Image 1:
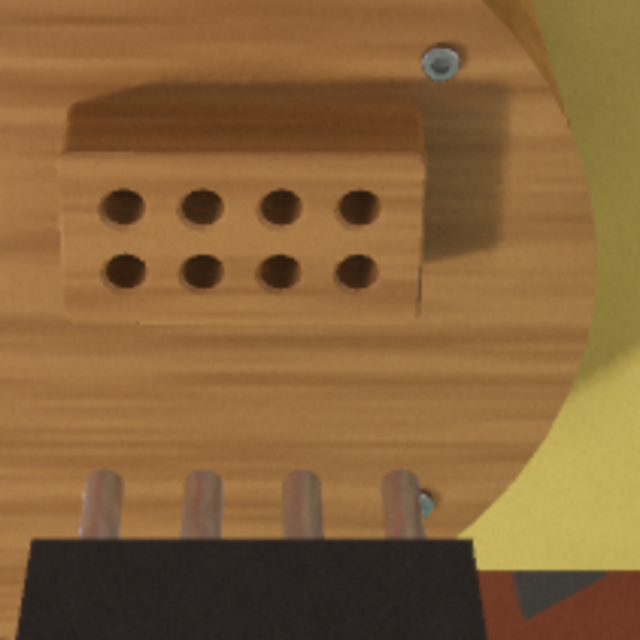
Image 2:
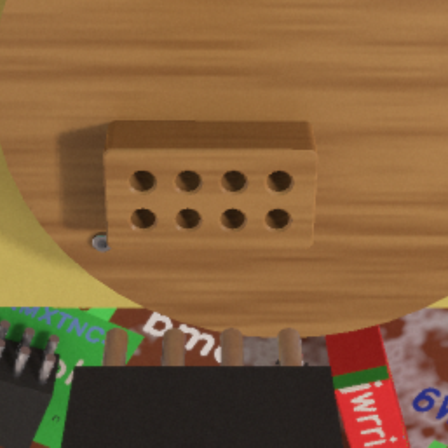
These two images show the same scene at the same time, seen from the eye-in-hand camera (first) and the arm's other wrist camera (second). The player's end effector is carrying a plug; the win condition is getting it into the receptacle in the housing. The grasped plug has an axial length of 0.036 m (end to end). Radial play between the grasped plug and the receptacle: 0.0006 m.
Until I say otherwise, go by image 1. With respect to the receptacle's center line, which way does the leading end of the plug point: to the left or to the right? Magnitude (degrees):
0°

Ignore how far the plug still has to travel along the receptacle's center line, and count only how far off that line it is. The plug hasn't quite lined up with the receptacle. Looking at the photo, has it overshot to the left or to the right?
It has overshot to the right.

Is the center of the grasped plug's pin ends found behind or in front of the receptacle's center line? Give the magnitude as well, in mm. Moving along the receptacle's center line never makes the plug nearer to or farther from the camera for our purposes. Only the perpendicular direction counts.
0 mm
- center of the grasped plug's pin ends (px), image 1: (252, 521)
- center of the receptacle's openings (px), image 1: (242, 242)
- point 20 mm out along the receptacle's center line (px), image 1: (240, 378)
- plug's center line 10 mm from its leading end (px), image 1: (251, 622)
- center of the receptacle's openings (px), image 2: (210, 201)
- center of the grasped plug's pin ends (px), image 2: (202, 358)
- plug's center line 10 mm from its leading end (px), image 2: (202, 415)
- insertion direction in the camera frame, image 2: [-0.01, -0.39, 0.92]
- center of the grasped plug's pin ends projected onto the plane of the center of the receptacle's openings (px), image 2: (203, 201)
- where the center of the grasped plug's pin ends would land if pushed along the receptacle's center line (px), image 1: (253, 243)

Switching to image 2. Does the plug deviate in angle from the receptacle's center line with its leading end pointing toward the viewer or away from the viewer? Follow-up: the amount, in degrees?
0°
